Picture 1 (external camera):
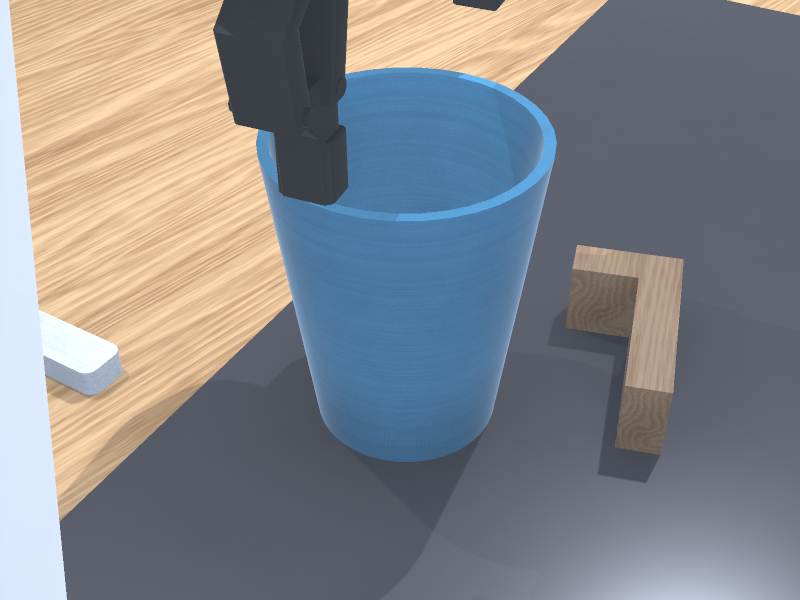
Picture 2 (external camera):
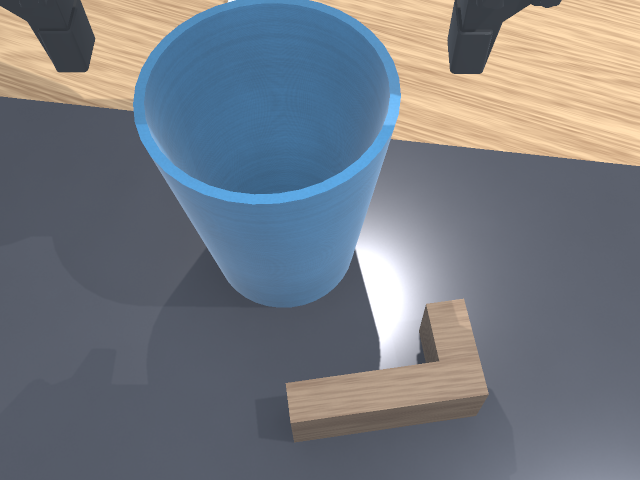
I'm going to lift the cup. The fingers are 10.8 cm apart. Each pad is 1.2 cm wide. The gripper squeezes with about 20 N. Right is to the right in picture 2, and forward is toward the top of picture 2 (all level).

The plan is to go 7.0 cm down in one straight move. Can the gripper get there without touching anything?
Yes.
